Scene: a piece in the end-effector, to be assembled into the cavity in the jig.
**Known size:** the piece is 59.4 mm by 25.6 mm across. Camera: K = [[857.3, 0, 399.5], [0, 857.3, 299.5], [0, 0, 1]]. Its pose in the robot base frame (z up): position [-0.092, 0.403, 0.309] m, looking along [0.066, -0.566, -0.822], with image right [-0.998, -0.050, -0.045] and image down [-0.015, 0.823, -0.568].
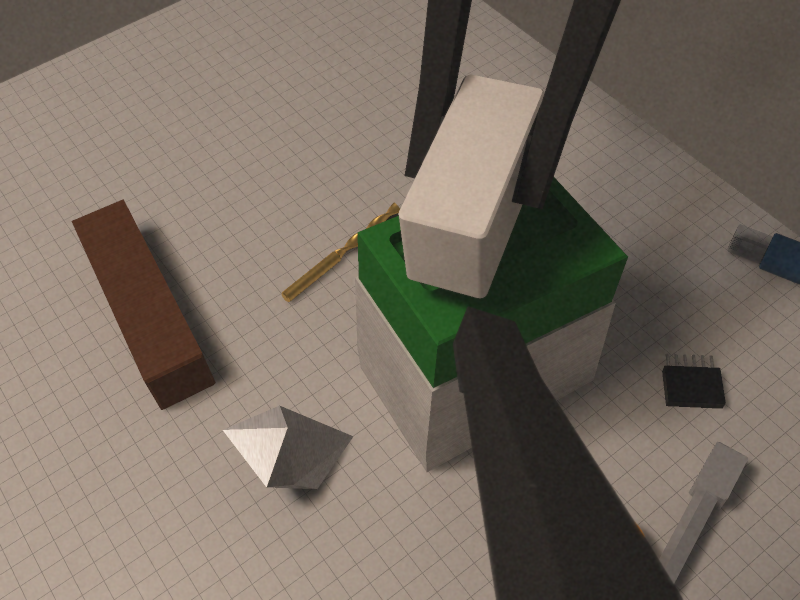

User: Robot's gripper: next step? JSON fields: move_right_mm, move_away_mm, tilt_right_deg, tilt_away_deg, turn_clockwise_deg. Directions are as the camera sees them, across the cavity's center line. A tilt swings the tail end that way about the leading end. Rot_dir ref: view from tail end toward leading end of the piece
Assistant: {"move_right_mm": 3.6, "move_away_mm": 7.2, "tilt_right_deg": 5, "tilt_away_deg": 5, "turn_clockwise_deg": 39}
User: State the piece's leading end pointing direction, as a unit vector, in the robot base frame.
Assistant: [-0.04, -0.03, -1.00]
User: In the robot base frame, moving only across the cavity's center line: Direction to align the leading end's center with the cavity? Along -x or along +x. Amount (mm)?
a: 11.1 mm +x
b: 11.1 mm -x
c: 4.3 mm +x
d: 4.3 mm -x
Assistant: d
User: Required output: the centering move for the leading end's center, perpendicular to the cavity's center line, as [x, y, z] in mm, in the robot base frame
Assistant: [-4.3, -6.7, -0.6]
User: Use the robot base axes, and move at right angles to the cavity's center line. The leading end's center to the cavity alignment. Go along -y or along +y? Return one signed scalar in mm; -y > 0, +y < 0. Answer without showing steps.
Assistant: +6.7
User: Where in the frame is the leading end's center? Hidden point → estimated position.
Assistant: x=475, y=216
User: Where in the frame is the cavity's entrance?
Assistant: x=484, y=230
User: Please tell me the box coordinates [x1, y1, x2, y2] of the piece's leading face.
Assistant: [407, 143, 538, 298]
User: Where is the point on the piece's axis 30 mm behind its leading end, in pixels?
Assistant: x=474, y=151
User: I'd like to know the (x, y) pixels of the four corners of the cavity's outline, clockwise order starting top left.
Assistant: x=386, y=236, x=535, y=175, x=581, y=225, x=427, y=293
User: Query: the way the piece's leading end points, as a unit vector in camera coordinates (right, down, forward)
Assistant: [0.08, 0.54, 0.84]
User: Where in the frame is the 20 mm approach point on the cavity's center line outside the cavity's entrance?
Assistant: x=491, y=188
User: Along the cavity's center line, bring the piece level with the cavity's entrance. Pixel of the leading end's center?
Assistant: x=471, y=245
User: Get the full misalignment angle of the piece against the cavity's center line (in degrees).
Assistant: 7°
